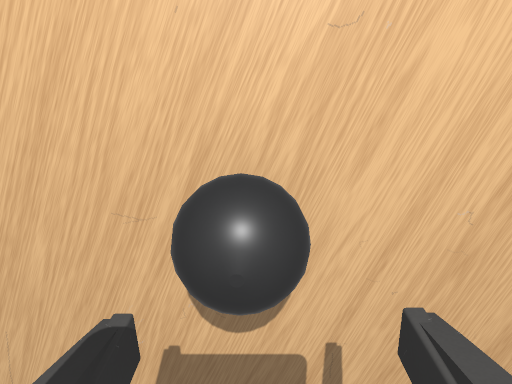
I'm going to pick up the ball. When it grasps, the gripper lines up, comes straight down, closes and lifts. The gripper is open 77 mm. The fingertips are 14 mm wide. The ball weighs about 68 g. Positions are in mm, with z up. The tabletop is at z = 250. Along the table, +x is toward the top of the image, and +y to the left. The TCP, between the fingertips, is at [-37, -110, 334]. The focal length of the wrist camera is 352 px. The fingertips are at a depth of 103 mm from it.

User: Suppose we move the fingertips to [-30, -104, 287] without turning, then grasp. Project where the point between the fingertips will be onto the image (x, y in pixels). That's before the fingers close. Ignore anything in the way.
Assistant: [251, 240]

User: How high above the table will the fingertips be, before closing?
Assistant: 37 mm

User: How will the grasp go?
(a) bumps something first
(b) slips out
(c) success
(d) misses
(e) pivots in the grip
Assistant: c
